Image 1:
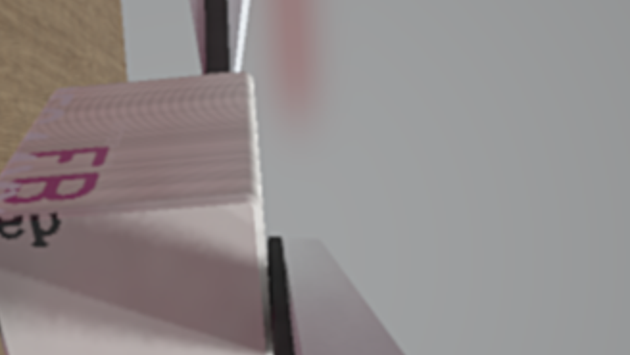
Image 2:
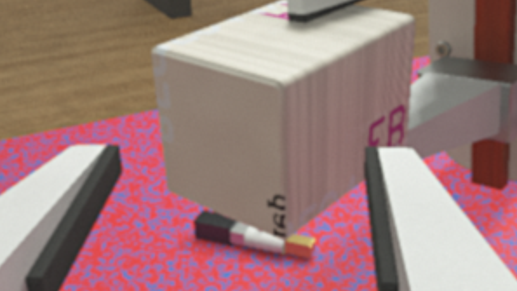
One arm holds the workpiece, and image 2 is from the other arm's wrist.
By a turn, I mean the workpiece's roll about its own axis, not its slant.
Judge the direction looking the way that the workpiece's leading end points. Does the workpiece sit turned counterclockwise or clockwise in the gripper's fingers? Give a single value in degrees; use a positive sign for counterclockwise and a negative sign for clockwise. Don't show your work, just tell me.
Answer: 5.4
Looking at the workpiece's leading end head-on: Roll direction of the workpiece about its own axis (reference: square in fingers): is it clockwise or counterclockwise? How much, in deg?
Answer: Clockwise, 5.4°
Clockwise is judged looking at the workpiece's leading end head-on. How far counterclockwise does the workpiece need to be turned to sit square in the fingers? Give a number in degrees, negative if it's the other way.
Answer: 5.4
